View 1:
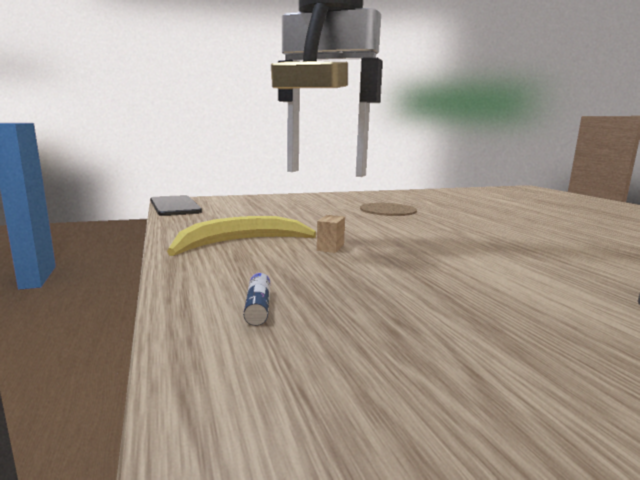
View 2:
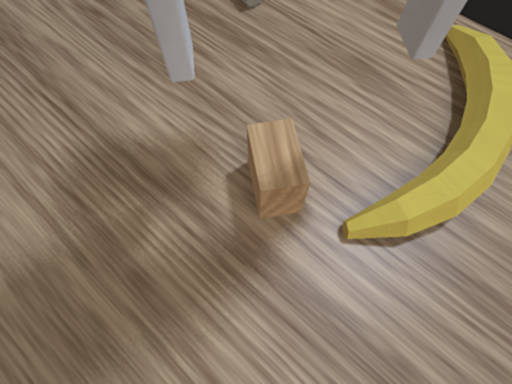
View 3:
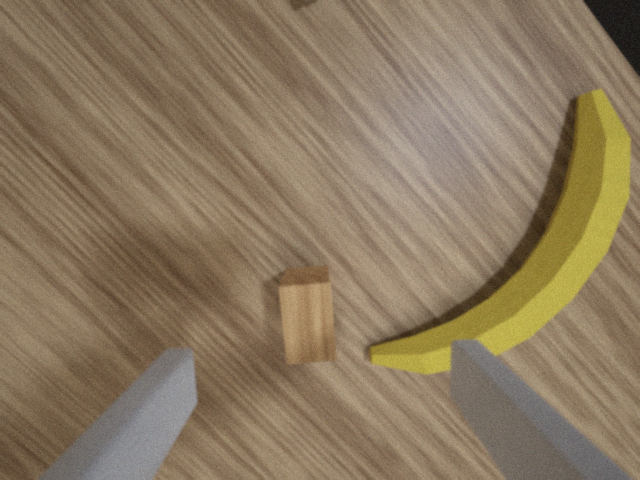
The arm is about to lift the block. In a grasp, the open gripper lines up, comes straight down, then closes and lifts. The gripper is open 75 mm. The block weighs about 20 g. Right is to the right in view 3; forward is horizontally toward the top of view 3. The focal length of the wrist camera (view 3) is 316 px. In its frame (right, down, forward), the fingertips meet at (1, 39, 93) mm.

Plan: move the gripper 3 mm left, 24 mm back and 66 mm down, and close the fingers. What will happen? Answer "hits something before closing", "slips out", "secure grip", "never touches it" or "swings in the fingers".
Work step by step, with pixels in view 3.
Open fingertips: (240, 348) and (387, 343)
Their height above the table: 24 mm
Way in: clear.
The fingers overlap it by 12 mm from their tips.
Width at the pads: 23 mm
Once gripped, the pads press on it head-on.
Weight: about 20 g
Center of mass: (309, 310), 16 mm horizontally from the middle of where it's gripped
The pads can hold that.
Answer: secure grip

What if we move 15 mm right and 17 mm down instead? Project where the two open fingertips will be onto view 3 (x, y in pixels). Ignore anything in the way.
(257, 349) and (473, 342)
